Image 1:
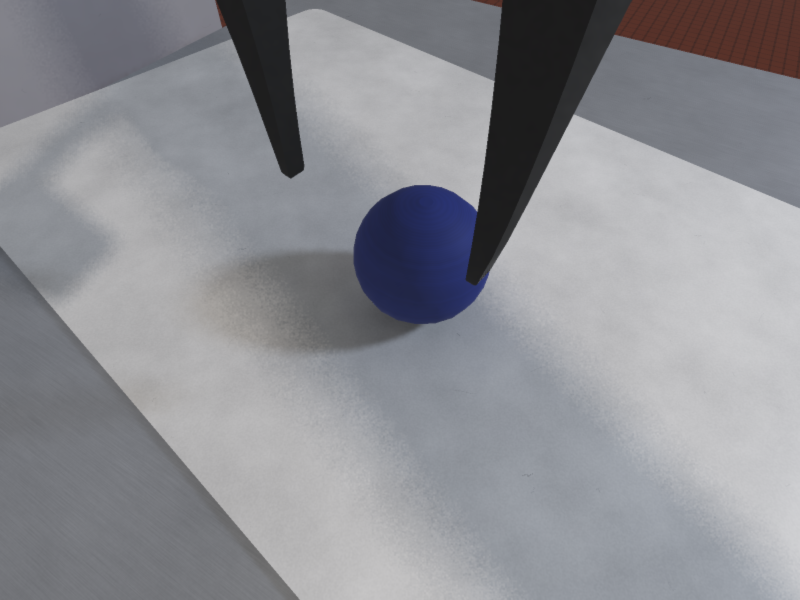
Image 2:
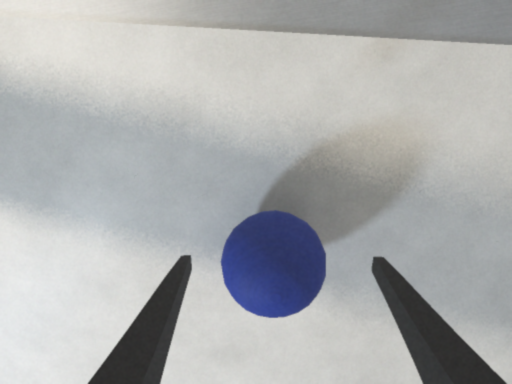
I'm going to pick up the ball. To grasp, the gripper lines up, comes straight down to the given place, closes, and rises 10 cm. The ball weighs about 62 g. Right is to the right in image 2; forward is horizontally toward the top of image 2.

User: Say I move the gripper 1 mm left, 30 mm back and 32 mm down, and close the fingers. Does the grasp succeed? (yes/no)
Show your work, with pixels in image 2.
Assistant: Open fingertips: [203, 272] and [344, 273]
Their height above the table: 35 mm
Way in: clear.
The fingers overlap it by 24 mm from their tips.
Width at the pads: 56 mm
Once gripped, the pads press on it about 10° from head-on.
Weight: about 62 g
Center of mass: [273, 262], 3 mm horizontally from the middle of where it's gripped
The pads can hold that.
Answer: yes

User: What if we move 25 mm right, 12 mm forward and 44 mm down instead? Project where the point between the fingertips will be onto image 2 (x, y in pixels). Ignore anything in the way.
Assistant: [324, 194]
